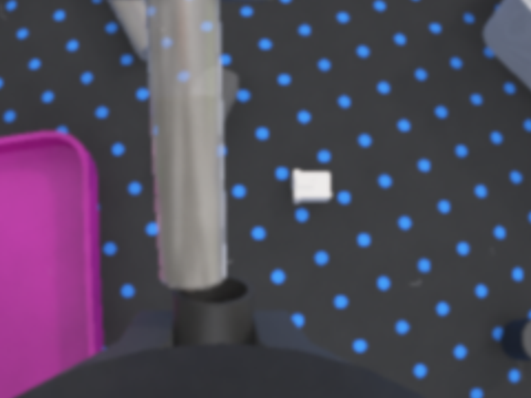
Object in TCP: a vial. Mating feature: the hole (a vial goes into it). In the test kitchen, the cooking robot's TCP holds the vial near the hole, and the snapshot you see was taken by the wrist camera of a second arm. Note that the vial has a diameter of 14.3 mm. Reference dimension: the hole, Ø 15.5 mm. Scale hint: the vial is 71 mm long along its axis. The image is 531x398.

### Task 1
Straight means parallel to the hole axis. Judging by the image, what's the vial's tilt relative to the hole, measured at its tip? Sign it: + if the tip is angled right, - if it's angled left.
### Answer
2°
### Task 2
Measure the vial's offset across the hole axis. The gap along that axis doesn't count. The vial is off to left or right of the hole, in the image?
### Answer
Left
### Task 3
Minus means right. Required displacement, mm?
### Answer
-4.6 mm
